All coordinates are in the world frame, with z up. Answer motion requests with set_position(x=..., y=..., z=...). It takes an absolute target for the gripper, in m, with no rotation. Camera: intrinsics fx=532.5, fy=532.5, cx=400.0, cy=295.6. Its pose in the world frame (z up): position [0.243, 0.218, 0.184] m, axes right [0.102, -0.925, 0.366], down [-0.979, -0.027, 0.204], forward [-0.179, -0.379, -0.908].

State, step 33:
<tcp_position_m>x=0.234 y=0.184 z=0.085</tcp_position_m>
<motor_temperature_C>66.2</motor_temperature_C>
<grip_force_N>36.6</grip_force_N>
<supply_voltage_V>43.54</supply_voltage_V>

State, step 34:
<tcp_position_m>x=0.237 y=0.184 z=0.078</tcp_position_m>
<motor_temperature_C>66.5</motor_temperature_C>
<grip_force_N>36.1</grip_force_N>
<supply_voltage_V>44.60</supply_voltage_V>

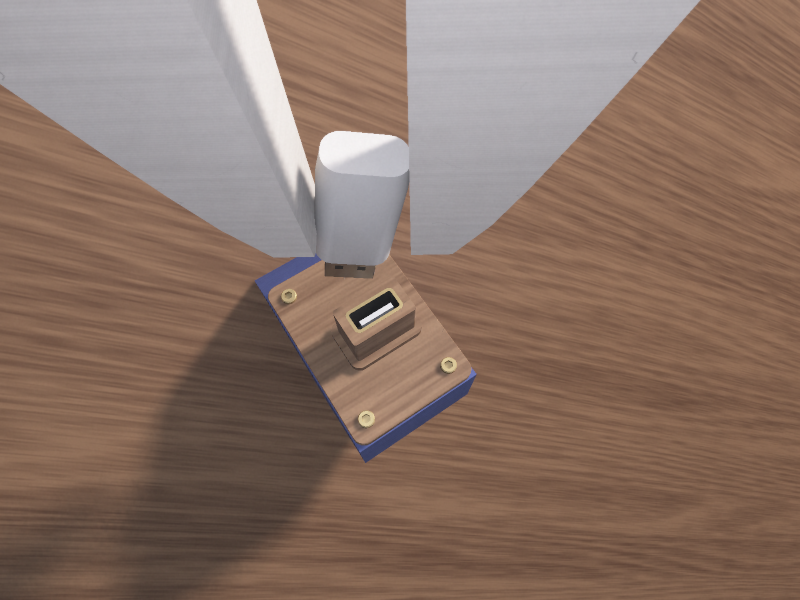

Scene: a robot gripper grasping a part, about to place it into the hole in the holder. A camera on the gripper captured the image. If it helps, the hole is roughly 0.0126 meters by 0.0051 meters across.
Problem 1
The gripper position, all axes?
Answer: x=0.237 y=0.184 z=0.078
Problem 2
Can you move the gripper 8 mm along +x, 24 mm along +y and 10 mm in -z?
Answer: set_position(x=0.245, y=0.208, z=0.068)
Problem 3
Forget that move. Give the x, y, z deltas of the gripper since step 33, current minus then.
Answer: x=0.003 y=0.000 z=-0.007
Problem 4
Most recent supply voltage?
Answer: 44.60 V
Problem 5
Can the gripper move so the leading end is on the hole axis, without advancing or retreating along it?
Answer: set_position(x=0.232, y=0.179, z=0.084)
